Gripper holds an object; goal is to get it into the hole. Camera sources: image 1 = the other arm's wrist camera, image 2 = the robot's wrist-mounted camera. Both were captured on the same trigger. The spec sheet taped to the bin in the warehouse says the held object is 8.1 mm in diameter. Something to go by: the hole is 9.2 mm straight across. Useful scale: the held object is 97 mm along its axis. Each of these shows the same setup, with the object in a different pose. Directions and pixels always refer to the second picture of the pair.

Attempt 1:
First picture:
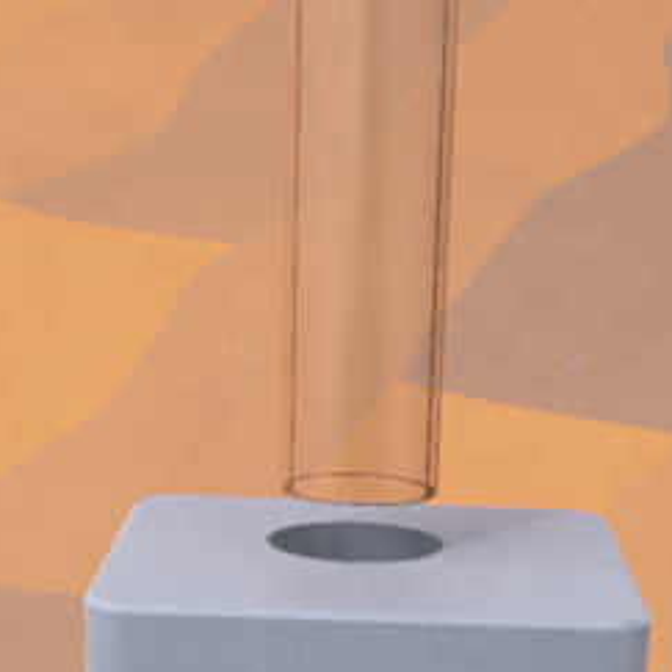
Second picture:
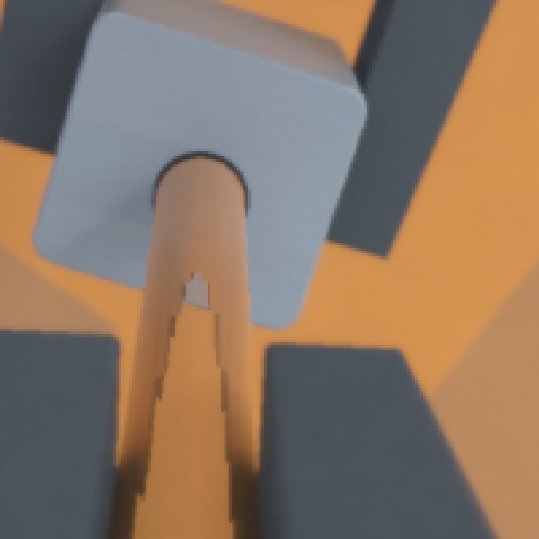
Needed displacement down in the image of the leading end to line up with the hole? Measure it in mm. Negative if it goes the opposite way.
0.5
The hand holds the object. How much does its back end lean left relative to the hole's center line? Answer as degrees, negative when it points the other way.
0
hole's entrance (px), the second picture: (200, 199)
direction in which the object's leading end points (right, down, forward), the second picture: [-0.04, -0.33, 0.94]

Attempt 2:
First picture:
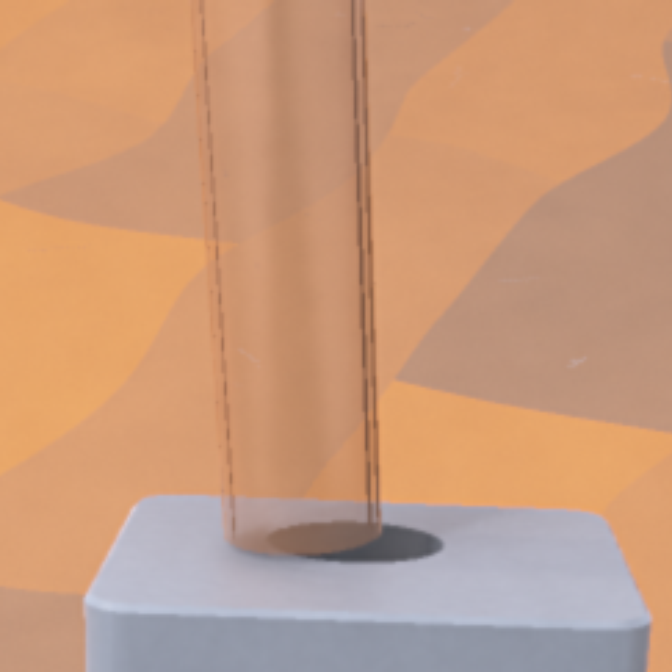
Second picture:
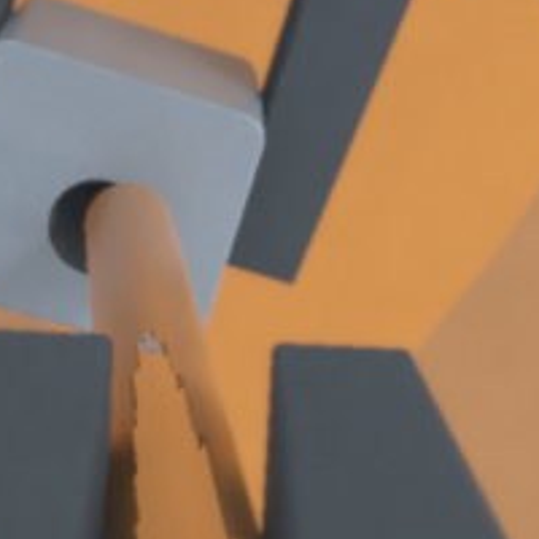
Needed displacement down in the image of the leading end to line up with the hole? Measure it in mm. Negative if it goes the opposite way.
0.3
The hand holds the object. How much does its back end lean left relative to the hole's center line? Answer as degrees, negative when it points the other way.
-4
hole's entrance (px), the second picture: (97, 228)
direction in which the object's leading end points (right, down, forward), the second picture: [-0.12, -0.30, 0.95]
